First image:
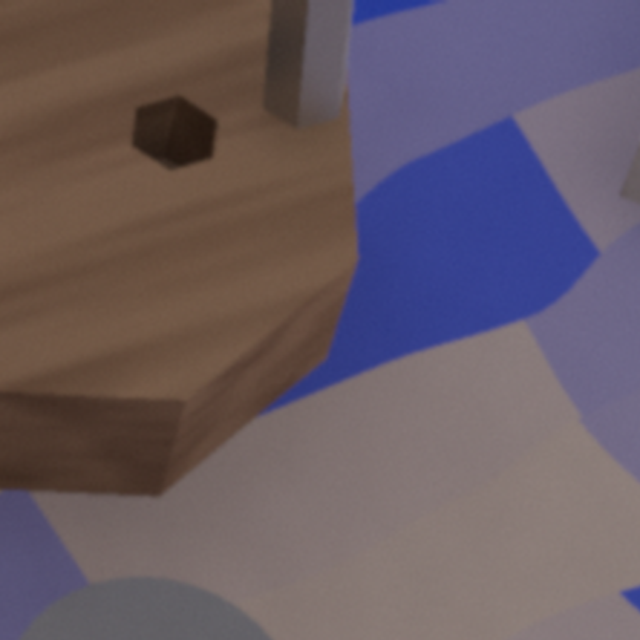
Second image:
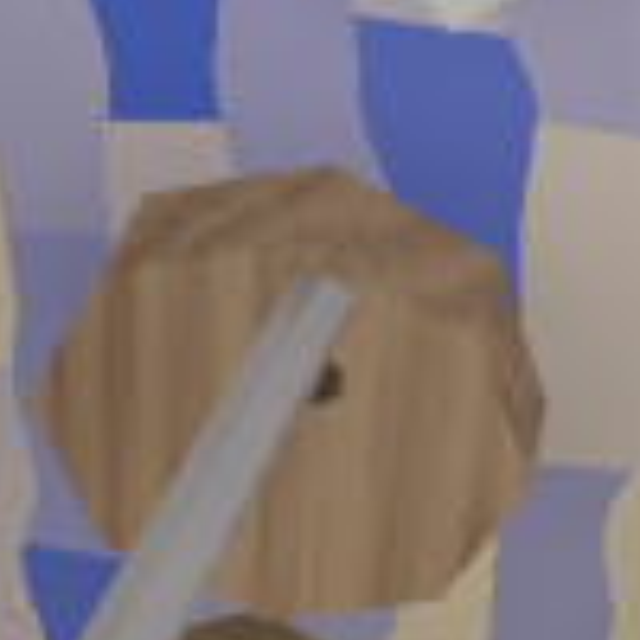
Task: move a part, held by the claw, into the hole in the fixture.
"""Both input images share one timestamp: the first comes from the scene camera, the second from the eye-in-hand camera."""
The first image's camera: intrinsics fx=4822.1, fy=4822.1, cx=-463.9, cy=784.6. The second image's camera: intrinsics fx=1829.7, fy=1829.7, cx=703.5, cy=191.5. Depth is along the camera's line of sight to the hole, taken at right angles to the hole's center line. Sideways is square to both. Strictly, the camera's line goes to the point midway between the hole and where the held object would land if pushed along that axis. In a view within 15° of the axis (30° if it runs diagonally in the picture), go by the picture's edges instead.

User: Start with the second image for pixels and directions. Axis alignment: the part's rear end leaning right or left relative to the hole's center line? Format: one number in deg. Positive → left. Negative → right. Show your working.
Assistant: Leading end at (323, 297)
30 mm back along its center line: (208, 501)
If it were straight, that would be at (248, 494)
The difference has a component of 35.1 px left
At about 11.29 px/mm, that's 35.1 / 11.29 = 3.1 mm
Its rear end leans asin(3.1 / 30) = 6° that way, so its leading end points right
=> +6
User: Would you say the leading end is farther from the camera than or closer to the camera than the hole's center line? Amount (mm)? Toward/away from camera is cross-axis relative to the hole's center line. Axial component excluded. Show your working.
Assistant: The second image: leading end at (323, 297), hole at (309, 378)
The first image: leading end at (303, 100), hole at (174, 132)
Let g be the gap along the axis, d the offset away from the second image's camera, and s the offset to the right in the second image
s ≈ -1.6 mm
In the second image it looks -8.3 mm out along the axis: 0.66 g + 0.75 d = -8.3
In the first image it looks 5.2 mm out along the axis: 0.61 g - 0.32 d - 0.73 s = 5.2
Solving: g = 0.6 mm, d = -11.6 mm
=> Closer, 11.6 mm
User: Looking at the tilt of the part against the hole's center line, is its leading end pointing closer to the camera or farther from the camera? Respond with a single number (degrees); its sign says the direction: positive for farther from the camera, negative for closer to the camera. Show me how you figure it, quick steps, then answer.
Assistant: If it were straight, the part would be seen about 39° from end-on
It's seen about 44° from end-on
Its rear end leans 44 - 39 = 5° farther from the camera, so its leading end points closer to the camera
=> -5
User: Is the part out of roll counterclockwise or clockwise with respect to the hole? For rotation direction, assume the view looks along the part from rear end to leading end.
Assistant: Clockwise
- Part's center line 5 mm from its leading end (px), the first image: (307, 60)
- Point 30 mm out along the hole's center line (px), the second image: (235, 580)
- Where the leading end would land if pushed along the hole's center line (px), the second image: (324, 293)
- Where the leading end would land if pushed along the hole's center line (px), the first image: (302, 104)
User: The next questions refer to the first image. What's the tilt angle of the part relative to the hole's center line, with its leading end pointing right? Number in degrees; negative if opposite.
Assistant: +7
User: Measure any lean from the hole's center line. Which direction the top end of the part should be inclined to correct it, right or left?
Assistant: It should be inclined to the right.
